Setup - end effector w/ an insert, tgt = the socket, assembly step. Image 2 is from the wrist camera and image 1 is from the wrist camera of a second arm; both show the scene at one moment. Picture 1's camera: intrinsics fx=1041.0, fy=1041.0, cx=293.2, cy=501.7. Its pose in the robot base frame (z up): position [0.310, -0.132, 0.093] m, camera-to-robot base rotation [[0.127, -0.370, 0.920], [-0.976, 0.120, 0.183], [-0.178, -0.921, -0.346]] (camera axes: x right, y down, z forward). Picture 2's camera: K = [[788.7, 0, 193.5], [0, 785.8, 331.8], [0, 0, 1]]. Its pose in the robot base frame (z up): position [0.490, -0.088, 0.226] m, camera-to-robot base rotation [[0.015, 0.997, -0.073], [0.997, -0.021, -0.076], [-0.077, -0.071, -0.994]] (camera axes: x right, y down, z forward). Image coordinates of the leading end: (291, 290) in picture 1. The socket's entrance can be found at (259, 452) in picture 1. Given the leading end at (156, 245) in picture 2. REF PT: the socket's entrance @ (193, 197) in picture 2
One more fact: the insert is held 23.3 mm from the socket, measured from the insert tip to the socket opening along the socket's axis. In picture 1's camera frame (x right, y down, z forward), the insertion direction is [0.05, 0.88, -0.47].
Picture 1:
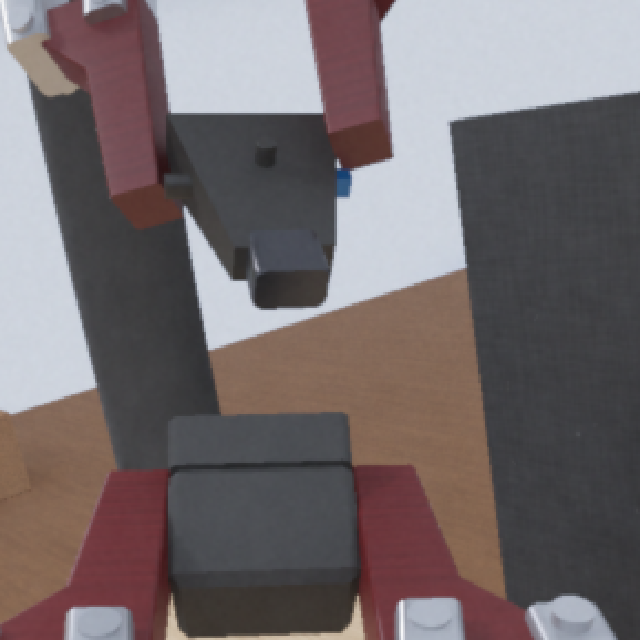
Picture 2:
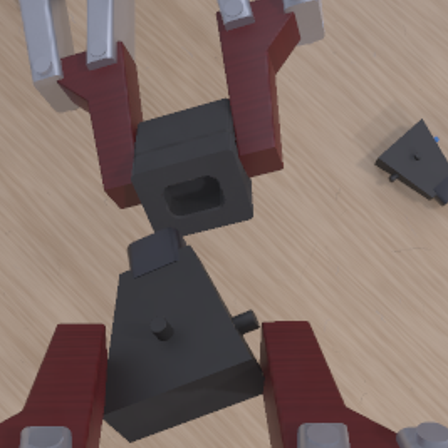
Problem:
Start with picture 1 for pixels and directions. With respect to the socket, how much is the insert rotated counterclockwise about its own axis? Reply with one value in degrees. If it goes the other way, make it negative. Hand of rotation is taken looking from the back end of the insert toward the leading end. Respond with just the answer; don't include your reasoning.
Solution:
6
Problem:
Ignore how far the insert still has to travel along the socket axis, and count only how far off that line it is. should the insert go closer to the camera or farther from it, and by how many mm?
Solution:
farther from the camera, 7 mm
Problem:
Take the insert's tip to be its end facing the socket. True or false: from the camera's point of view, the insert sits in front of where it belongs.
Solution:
True
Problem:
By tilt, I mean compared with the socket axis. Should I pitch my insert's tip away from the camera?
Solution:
Yes.
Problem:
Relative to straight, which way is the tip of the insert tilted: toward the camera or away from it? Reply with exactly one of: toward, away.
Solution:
toward
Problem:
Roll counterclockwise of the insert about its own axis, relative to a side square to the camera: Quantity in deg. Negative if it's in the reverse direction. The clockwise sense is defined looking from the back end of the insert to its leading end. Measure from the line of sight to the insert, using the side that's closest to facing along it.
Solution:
18
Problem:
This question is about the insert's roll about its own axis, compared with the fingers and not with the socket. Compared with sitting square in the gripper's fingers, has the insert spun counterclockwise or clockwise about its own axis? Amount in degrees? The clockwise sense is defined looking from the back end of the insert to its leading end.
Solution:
23° counterclockwise
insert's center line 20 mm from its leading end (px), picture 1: (268, 209)
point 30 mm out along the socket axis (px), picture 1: (253, 285)
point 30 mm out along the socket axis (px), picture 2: (191, 285)
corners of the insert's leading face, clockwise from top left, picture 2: (124, 245), (173, 224), (187, 245), (140, 265)
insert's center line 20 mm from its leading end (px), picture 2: (171, 321)
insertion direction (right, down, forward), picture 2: [0.01, -0.71, 0.71]
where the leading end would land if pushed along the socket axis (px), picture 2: (161, 179)
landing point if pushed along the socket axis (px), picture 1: (299, 425)
